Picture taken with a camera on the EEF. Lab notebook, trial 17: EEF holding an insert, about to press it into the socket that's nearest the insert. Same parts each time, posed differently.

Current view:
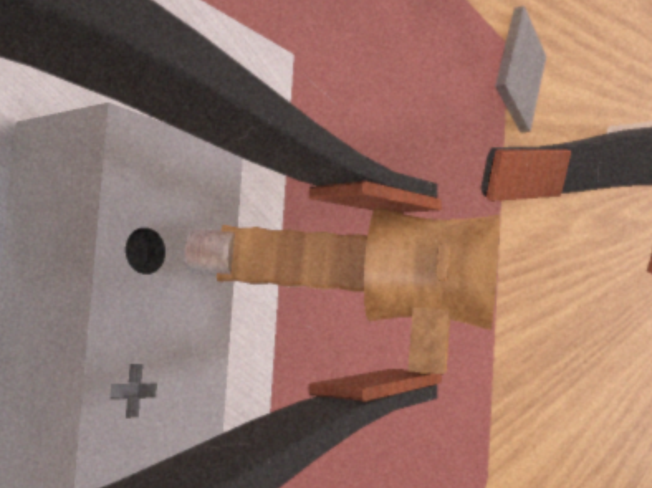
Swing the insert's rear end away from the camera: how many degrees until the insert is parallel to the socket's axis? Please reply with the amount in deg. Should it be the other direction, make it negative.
-25

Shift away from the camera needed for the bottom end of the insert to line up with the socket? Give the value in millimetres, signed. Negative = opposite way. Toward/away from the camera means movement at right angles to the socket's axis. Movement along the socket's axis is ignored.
-1.5

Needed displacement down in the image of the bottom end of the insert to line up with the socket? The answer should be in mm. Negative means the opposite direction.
-0.6
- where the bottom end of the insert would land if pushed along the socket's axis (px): x=152, y=253
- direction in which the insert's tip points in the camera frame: [-1.00, -0.07, 0.07]
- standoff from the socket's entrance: 13.3 mm

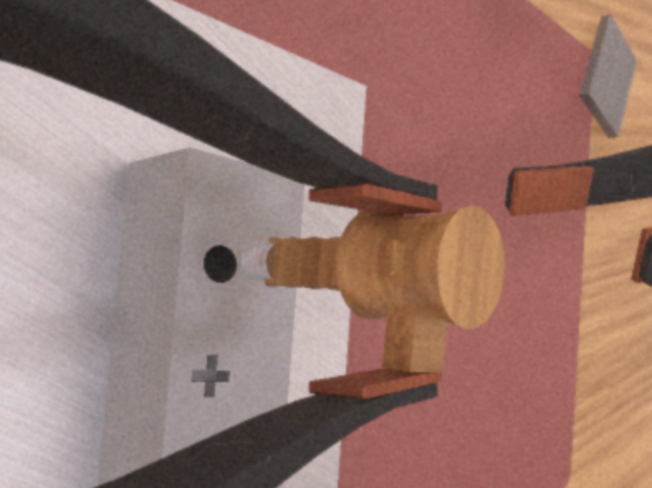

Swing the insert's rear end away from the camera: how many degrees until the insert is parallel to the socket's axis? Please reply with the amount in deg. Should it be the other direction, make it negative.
-5

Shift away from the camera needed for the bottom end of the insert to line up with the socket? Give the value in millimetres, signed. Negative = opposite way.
3.8

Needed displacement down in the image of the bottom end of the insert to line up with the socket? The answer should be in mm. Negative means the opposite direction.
0.3
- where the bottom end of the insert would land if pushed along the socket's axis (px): x=207, y=263
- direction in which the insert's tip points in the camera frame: [-0.81, -0.04, 0.59]
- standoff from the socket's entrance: 22.1 mm

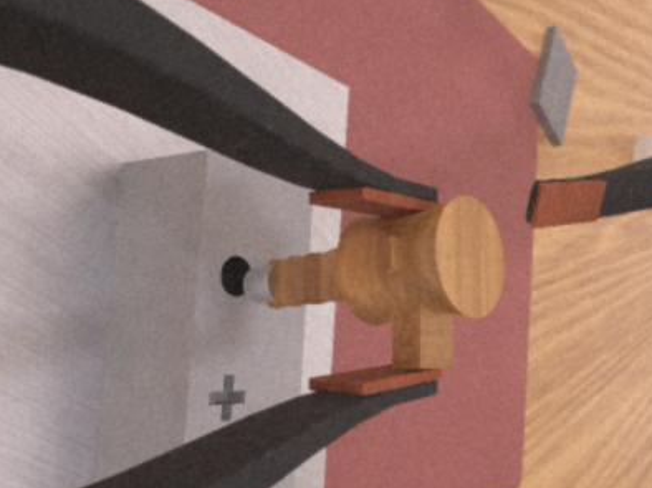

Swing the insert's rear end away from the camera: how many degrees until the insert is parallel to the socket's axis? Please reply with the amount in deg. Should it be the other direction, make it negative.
5

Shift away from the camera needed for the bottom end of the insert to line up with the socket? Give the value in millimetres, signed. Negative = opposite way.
-0.8

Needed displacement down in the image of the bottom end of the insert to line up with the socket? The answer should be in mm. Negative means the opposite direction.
-2.6
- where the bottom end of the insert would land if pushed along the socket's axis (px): x=239, y=286
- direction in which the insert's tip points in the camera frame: [-0.80, 0.09, 0.59]
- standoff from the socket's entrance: 6.9 mm
